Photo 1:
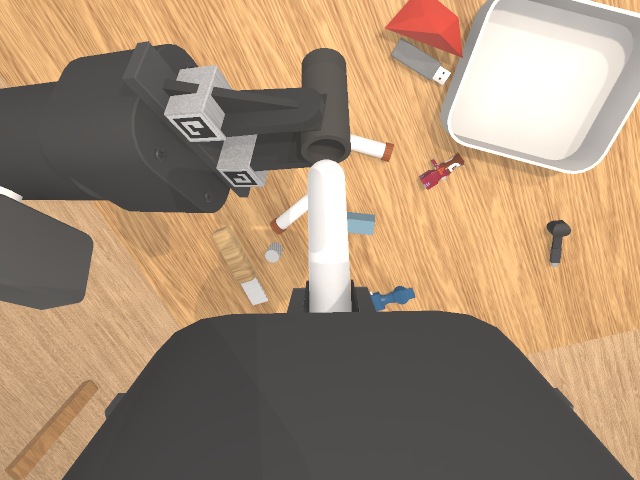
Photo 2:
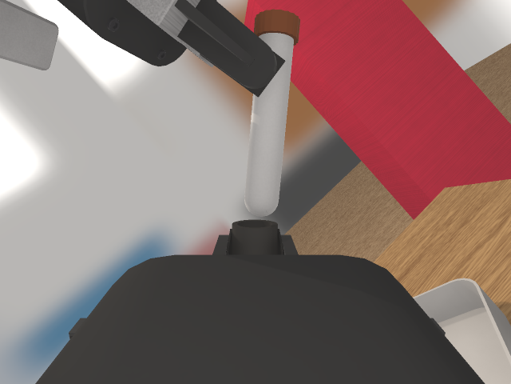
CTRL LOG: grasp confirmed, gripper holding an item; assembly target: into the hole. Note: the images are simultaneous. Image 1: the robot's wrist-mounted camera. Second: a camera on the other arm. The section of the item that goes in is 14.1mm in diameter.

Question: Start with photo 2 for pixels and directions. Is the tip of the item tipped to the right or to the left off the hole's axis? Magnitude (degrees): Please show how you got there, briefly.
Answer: Tip at [260, 215]
50 mm back along its center line: [271, 91]
If it were straight, that would be at [260, 91]
The difference has a component of 10.8 px to the right
At about 2.52 px/mm, that's 10.8 / 2.52 = 4.3 mm
Its tail end leans asin(4.3 / 50) = 5° that way, so its tip points to the left
Answer: 5° left

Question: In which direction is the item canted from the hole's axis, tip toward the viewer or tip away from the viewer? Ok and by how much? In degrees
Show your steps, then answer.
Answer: Tip at [260, 215]
50 mm back along its center line: [271, 91]
If it were straight, that would be at [260, 91]
The difference has a component of 0.5 px toward the viewer
At about 0.59 px/mm, that's 0.5 / 0.59 = 0.8 mm
Its tail end leans asin(0.8 / 50) = 1° that way, so its tip points away from the viewer
Answer: 1° away

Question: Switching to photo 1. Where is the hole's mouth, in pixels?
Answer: [326, 151]

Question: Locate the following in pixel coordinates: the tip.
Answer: [325, 162]

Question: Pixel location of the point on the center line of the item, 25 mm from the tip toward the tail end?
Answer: [327, 223]

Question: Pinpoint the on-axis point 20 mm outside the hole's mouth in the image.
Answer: [327, 197]

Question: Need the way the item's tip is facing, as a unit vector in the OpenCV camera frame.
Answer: [-0.02, -0.95, 0.32]

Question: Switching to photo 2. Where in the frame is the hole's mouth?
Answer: [254, 223]

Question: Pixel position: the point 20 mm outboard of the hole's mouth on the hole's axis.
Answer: [254, 175]

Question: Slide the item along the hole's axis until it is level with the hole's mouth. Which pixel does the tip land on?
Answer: [259, 224]

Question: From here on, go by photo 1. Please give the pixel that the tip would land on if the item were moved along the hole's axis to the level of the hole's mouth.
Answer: [325, 154]

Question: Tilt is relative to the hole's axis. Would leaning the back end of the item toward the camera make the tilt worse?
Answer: No

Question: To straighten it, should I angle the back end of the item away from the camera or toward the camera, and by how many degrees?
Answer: Toward the camera, 5 degrees
